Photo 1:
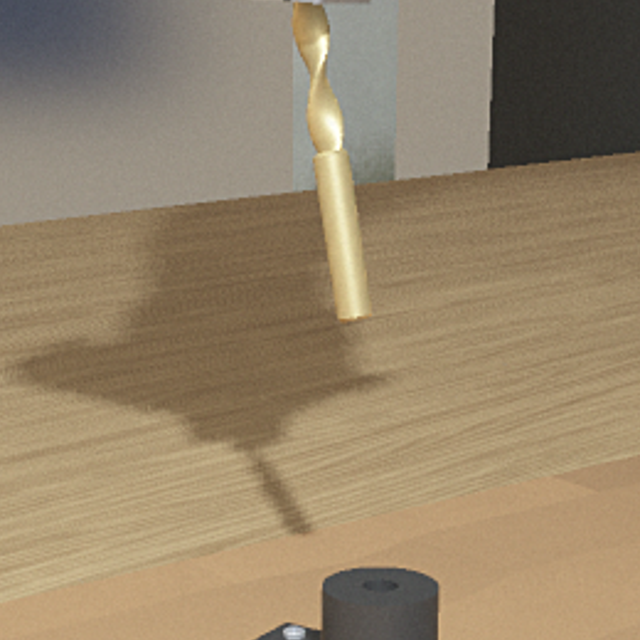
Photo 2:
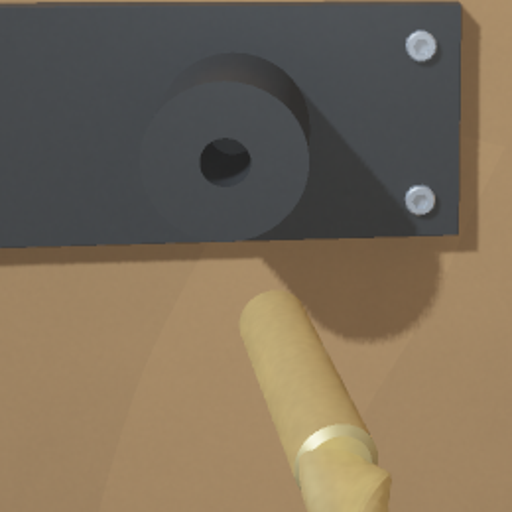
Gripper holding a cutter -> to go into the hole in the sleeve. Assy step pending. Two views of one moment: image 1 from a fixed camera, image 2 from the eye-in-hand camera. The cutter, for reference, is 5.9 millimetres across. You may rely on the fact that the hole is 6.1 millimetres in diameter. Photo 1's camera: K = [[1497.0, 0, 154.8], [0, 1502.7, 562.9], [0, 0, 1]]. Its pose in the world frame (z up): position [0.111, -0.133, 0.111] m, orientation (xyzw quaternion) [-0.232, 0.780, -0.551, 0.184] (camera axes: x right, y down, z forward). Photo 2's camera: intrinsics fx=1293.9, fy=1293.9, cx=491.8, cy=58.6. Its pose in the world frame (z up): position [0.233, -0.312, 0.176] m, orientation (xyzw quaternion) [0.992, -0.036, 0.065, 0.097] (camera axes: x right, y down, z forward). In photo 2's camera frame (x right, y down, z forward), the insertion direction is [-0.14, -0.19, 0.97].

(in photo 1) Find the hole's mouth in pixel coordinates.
(380, 585)
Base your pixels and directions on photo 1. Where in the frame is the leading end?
(355, 319)
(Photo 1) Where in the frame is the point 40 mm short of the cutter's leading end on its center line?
(317, 71)
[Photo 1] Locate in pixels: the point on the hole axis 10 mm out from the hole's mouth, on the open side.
(381, 530)
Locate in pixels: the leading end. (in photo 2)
(272, 319)
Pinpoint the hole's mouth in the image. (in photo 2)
(225, 162)
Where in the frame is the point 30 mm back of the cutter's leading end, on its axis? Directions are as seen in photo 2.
(347, 487)
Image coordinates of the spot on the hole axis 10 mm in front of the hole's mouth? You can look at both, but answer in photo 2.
(219, 186)
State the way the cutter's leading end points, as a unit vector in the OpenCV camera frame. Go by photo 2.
[-0.32, -0.18, 0.93]
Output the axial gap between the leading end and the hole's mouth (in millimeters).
44.9 mm
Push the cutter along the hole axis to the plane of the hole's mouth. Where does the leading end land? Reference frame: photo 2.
(283, 177)
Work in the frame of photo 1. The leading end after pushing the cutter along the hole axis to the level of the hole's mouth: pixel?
(352, 575)
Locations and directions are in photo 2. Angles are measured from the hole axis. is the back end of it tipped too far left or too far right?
right
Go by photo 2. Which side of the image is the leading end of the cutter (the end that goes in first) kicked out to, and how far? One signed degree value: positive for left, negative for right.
11°
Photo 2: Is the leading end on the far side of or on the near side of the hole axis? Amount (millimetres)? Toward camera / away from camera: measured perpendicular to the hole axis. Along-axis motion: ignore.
Far side, 0.8 mm
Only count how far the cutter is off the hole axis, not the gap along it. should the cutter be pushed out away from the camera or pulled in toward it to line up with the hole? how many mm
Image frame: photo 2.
pulled in toward the camera, 0.8 mm
